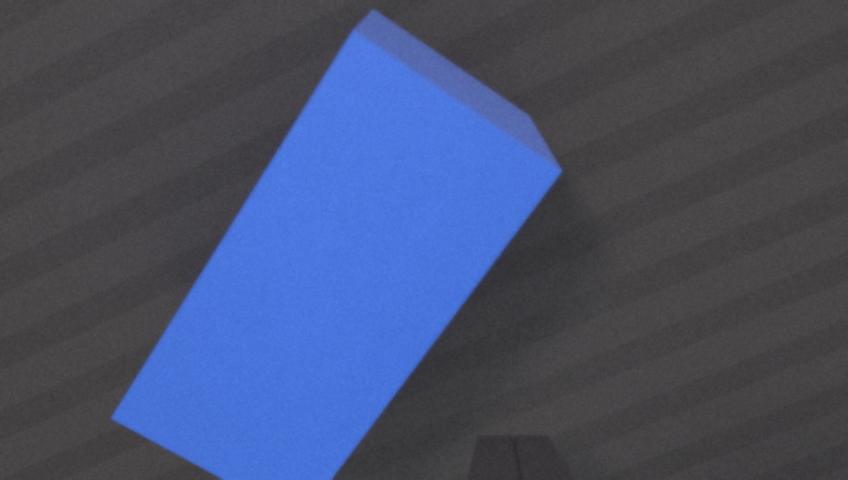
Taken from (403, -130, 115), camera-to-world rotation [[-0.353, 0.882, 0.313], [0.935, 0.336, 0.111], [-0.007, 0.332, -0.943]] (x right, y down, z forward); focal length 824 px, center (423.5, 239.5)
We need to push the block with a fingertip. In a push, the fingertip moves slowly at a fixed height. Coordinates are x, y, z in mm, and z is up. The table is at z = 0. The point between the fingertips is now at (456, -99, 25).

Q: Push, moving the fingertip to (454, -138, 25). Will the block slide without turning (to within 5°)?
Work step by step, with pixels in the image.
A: The push goes from (511, 455) to (219, 342).
In the image, it goes mostly left.
The center of mass is at (338, 253). Projected to the push's height, it's at (330, 281).
The push's line passes below the center of mass.
Pushing left, below the center of mass, turns it clockwise.
Answer: No.

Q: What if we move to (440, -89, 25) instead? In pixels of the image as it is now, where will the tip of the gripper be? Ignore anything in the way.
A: (639, 375)
